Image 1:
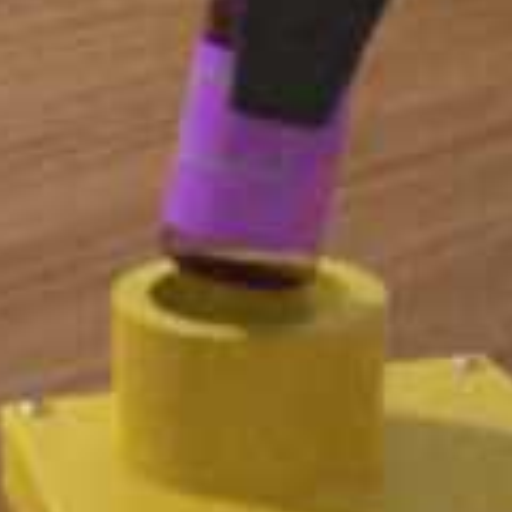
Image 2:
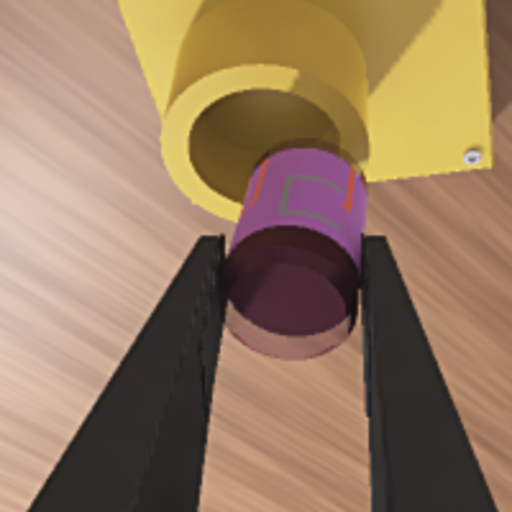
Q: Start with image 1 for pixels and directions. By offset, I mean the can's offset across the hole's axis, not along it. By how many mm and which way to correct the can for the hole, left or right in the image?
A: 2.4 mm right

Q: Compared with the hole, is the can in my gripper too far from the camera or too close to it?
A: It's too close to the camera.

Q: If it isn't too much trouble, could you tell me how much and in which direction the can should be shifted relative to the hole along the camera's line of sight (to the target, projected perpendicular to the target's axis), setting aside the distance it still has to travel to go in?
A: 9.8 mm away from the camera

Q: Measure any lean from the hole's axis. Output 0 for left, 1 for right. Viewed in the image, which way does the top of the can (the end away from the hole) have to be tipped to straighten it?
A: 0

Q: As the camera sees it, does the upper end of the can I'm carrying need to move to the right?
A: No

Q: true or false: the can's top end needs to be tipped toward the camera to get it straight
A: true
